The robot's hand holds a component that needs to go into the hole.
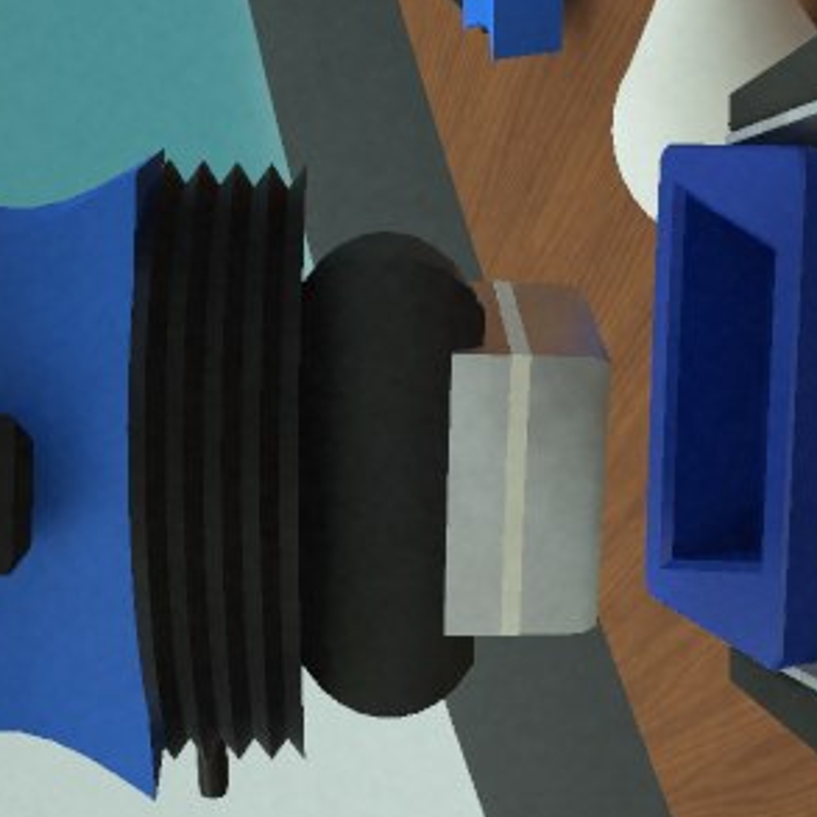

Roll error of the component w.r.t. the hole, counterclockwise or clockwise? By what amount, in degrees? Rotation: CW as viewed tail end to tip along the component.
clockwise, 5 deg

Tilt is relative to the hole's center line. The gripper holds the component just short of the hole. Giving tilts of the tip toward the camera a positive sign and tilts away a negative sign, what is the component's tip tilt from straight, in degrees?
+12°

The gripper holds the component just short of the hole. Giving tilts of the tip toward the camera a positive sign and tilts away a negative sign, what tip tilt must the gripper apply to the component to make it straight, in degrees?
-12°

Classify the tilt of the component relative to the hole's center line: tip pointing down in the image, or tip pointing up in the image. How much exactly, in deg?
down, 3 deg
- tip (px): [588, 473]
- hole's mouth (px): [713, 394]
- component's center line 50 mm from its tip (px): [73, 467]
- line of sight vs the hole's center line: 62 deg
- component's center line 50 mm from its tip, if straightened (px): [68, 503]
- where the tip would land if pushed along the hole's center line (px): [707, 465]
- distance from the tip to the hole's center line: 7.5 mm
